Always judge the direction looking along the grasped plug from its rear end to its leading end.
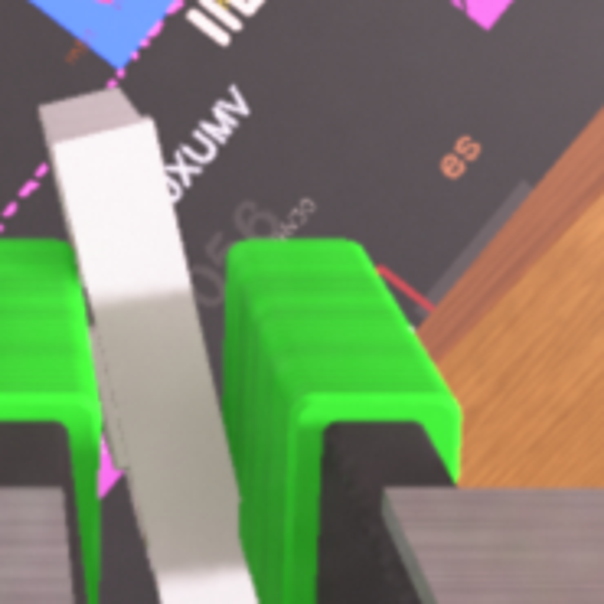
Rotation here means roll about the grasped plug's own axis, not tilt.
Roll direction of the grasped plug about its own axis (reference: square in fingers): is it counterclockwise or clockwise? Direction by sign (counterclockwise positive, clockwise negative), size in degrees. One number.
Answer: 13
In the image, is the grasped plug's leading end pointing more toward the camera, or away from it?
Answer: away
